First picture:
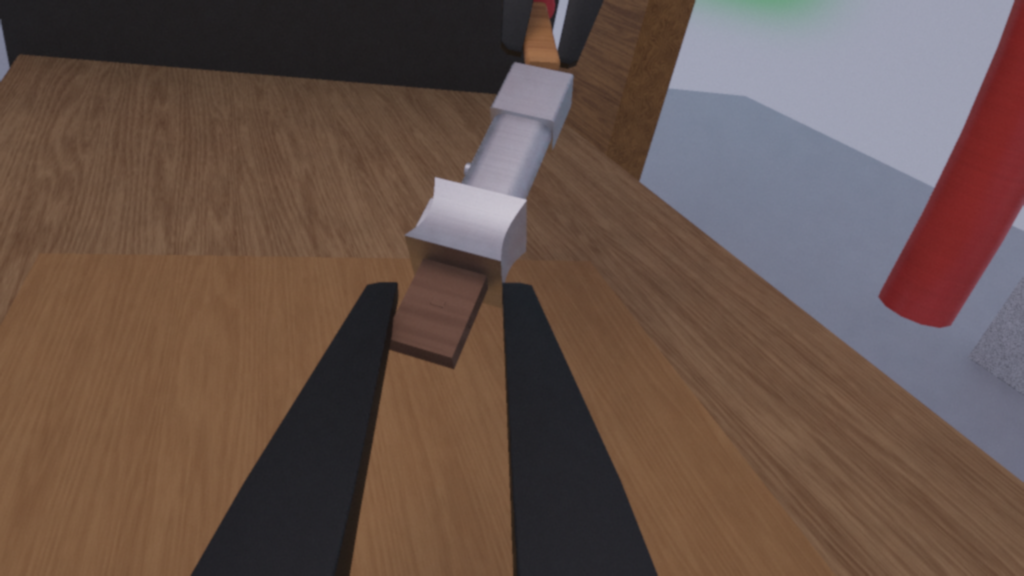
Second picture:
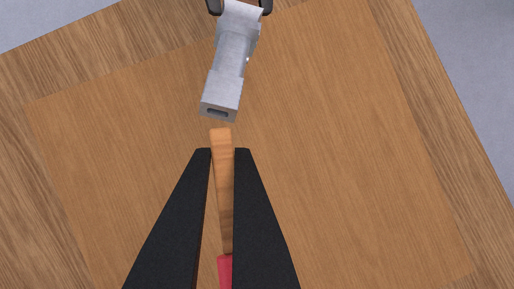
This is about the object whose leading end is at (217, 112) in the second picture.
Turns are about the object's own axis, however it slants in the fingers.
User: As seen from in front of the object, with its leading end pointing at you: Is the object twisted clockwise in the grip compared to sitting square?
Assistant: Yes

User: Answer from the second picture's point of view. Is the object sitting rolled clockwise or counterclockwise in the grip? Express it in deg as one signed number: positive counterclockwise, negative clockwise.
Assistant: -3

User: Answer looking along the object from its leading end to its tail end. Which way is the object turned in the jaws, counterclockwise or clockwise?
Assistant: Clockwise
